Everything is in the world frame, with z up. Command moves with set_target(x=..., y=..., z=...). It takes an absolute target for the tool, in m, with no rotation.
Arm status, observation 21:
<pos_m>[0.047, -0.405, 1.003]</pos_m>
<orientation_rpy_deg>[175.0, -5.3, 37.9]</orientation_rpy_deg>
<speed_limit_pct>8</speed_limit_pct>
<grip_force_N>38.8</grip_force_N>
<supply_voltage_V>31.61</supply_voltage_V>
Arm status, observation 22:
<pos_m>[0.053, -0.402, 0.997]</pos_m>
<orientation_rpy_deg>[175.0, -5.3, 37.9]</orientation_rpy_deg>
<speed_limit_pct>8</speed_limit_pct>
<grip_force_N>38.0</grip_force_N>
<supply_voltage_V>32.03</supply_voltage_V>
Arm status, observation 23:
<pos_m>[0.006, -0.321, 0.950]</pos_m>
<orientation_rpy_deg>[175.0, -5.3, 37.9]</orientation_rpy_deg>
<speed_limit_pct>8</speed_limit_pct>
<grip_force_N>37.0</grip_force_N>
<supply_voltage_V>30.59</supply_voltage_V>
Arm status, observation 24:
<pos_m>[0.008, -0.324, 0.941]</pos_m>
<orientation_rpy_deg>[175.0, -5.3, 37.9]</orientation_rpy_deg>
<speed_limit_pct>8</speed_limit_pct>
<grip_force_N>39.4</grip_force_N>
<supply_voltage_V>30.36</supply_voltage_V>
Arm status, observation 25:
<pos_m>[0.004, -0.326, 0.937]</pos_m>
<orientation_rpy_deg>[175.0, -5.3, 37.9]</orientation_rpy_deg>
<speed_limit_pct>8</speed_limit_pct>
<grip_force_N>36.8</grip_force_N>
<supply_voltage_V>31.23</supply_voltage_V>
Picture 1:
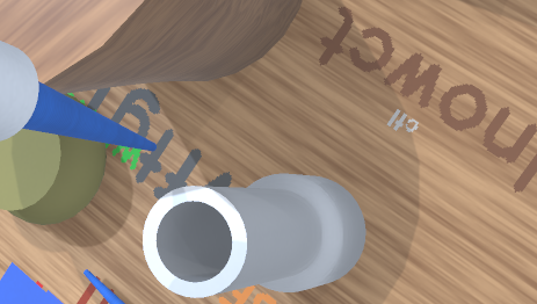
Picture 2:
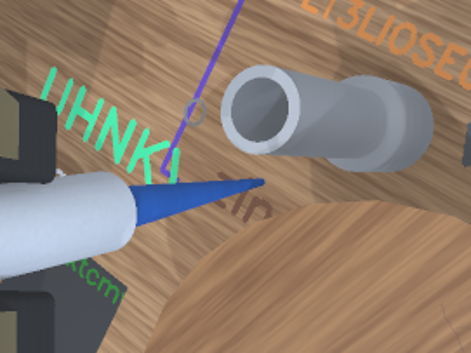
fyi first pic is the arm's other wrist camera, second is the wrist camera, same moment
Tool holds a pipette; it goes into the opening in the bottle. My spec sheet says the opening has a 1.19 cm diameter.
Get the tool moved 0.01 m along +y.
set_target(x=0.004, y=-0.316, z=0.937)

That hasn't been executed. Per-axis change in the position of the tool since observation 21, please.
[-0.043, 0.079, -0.066]

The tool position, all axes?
[0.004, -0.326, 0.937]
